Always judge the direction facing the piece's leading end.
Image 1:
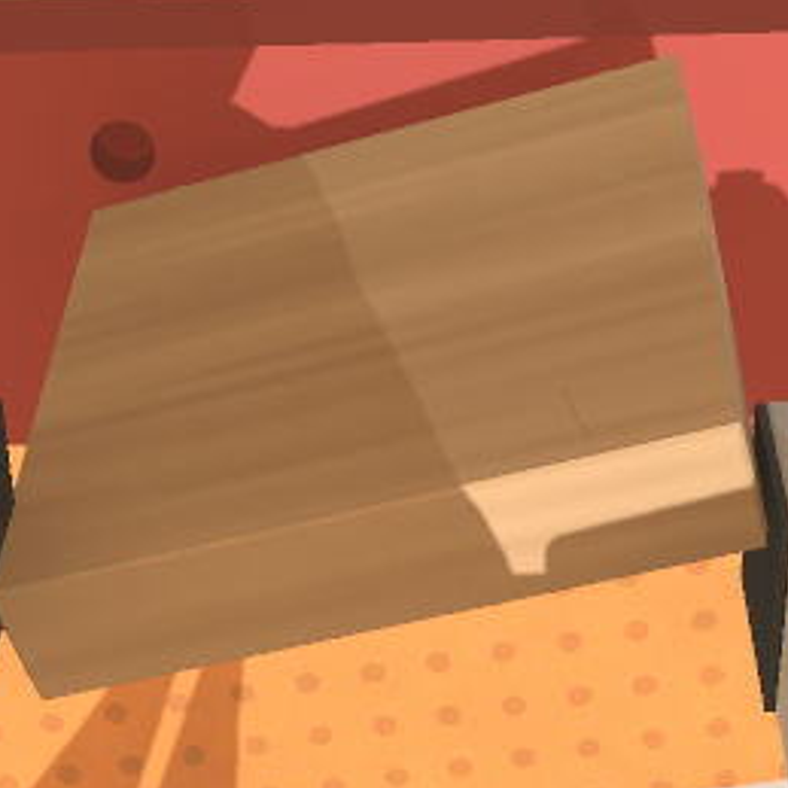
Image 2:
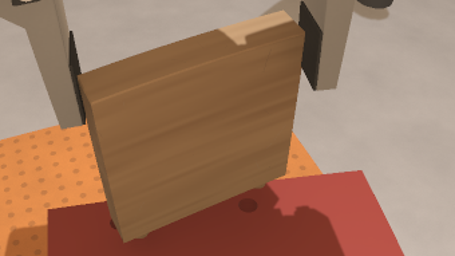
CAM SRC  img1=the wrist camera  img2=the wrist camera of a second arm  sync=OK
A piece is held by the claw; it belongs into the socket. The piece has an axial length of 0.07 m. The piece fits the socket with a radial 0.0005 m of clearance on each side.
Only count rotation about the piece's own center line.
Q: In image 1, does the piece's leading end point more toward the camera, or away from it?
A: away

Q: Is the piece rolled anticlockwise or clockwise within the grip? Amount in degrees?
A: 16° clockwise
